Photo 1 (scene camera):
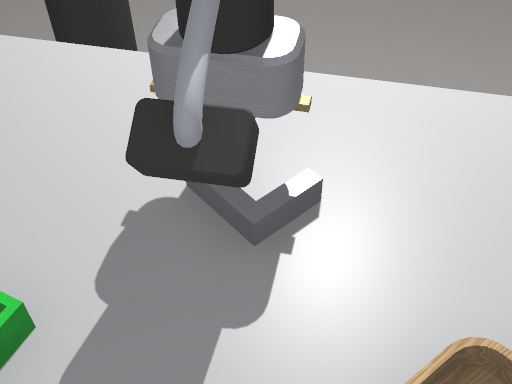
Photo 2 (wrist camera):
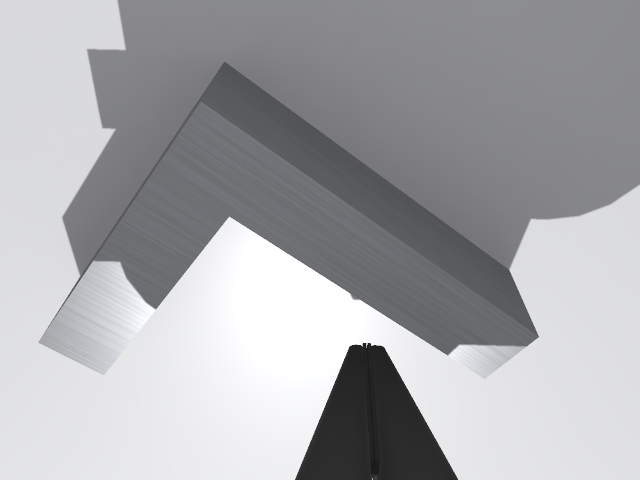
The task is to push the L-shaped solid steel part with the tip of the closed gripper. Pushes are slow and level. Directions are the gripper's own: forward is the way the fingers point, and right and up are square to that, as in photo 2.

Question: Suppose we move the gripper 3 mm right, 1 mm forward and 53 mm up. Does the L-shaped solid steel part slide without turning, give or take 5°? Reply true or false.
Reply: false

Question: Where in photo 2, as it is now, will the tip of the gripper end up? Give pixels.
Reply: (400, 138)

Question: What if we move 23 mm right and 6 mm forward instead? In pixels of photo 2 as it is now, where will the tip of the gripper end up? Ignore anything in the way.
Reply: (461, 338)
